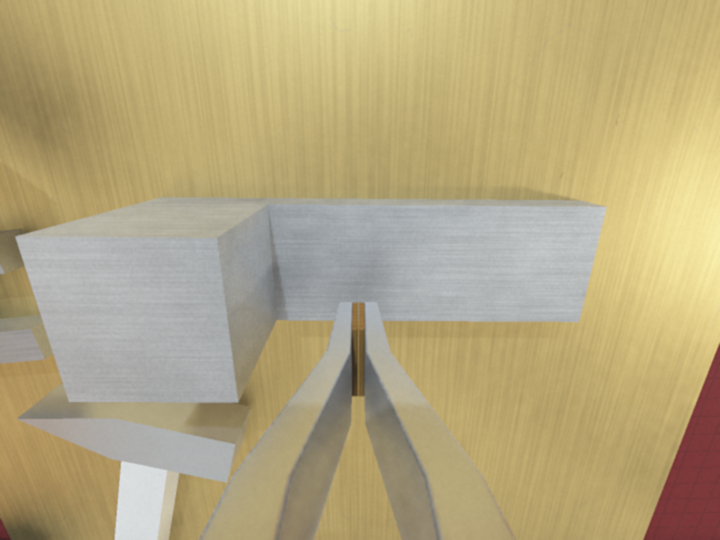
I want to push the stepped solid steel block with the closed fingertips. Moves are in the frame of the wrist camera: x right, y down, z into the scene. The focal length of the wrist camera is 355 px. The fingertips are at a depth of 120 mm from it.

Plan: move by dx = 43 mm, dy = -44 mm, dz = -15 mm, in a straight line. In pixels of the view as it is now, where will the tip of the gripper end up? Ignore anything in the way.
[503, 193]

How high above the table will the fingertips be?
35 mm

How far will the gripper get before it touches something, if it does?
All the way
